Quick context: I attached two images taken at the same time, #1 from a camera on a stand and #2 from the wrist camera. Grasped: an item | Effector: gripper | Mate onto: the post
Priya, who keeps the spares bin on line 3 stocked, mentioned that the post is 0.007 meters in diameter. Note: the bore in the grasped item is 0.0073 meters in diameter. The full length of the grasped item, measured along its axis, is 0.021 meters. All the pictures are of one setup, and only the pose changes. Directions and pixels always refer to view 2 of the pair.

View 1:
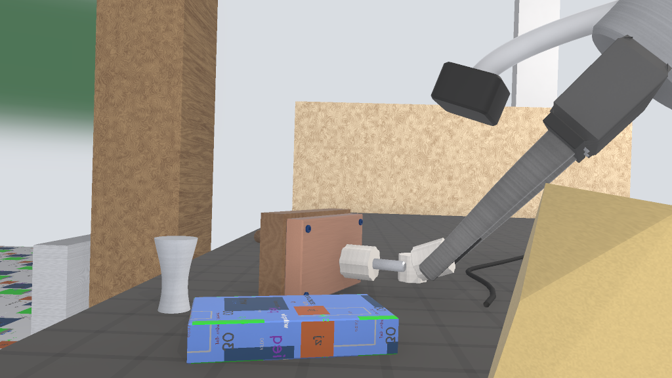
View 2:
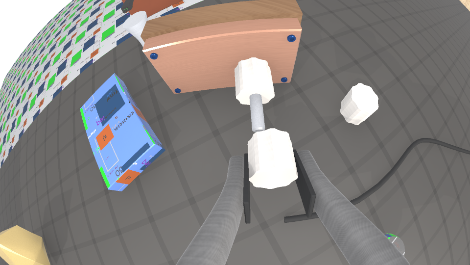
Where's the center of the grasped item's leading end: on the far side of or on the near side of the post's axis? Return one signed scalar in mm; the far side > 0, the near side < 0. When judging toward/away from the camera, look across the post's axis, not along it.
-1.6
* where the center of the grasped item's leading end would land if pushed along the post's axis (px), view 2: (268, 129)
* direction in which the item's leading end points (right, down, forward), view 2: [0.01, -0.76, 0.65]

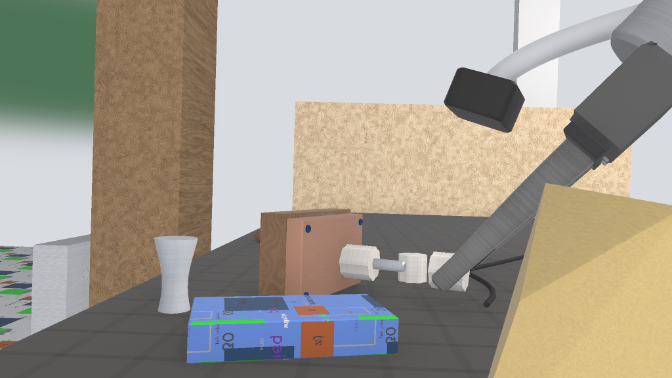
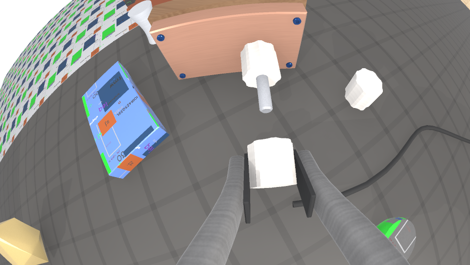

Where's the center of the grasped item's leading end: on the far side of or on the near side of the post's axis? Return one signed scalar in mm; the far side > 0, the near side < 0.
0.0

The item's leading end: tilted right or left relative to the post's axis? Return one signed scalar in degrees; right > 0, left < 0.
0
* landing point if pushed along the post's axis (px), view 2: (266, 111)
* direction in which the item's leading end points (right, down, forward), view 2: [-0.04, -0.94, 0.34]

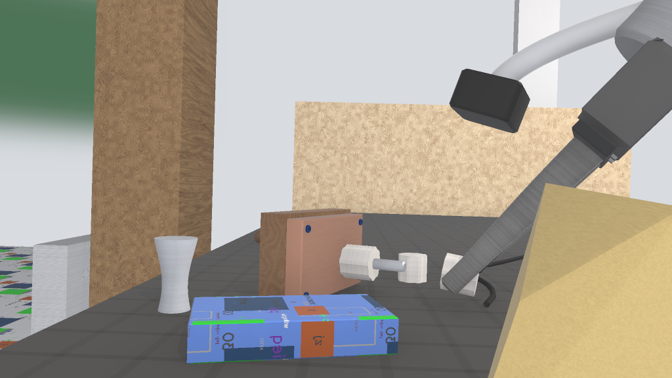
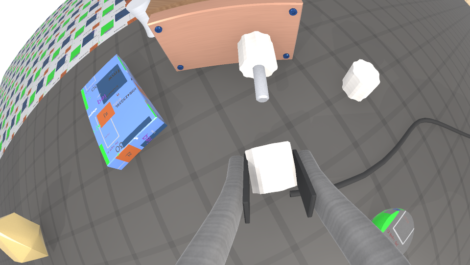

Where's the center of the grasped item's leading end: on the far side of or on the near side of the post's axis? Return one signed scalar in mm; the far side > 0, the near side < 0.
0.0

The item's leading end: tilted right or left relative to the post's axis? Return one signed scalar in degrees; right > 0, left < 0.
-6
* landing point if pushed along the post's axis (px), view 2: (262, 100)
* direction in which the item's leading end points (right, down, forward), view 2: [-0.18, -0.97, 0.18]

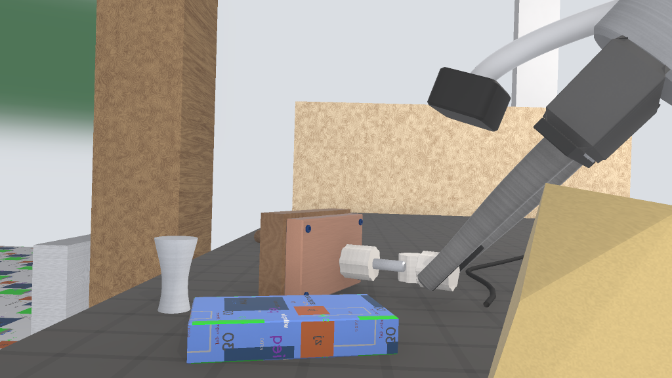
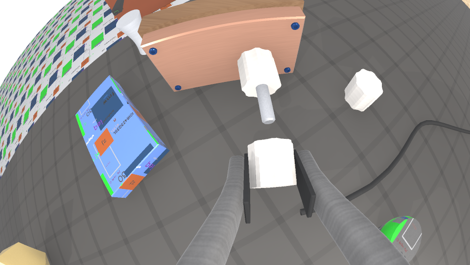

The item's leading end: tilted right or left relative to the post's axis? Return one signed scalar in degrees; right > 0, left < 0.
5
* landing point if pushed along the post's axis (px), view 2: (266, 122)
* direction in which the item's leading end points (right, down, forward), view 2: [-0.03, -0.95, 0.32]

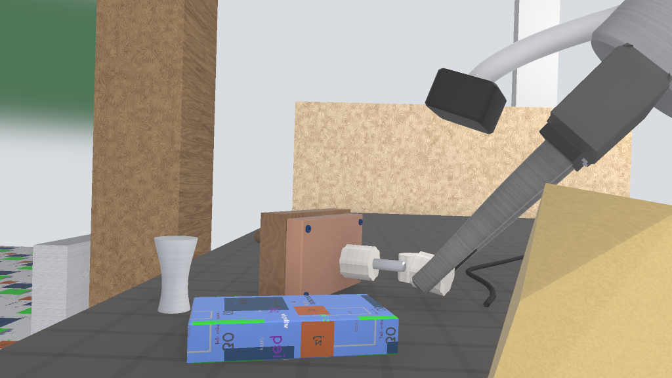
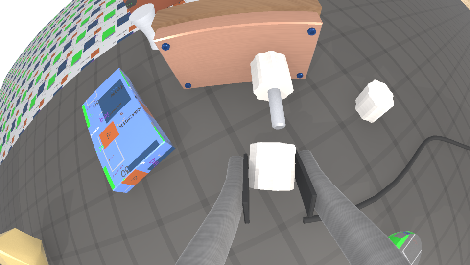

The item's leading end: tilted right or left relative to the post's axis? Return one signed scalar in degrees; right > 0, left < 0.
9
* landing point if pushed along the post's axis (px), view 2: (271, 128)
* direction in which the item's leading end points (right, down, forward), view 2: [0.08, -0.98, 0.19]

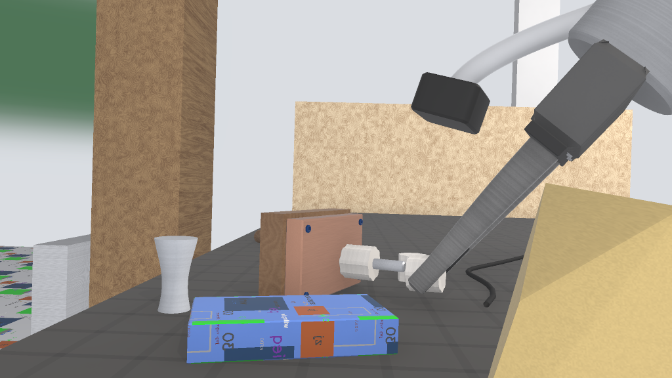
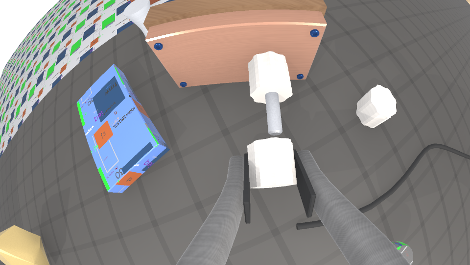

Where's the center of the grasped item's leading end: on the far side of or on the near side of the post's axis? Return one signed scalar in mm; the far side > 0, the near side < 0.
2.5

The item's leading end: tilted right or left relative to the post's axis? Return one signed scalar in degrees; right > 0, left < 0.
-2
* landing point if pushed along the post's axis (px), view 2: (269, 136)
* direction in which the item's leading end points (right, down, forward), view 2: [-0.04, -0.94, 0.34]
